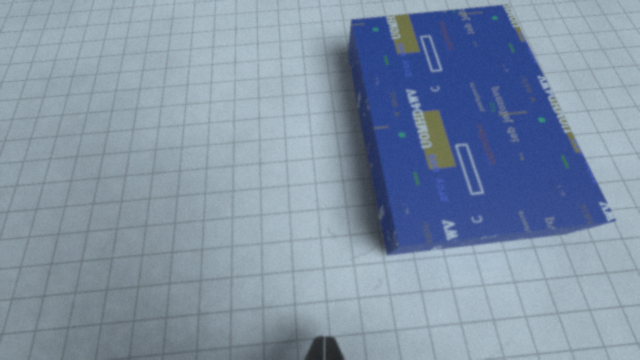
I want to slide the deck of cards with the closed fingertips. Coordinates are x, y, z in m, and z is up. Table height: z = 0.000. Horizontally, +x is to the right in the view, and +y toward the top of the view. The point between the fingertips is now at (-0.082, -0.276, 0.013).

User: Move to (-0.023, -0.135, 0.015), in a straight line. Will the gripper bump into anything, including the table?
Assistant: Yes.

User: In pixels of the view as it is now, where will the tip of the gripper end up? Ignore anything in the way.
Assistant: (450, 0)

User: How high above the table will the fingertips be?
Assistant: 0.015 m
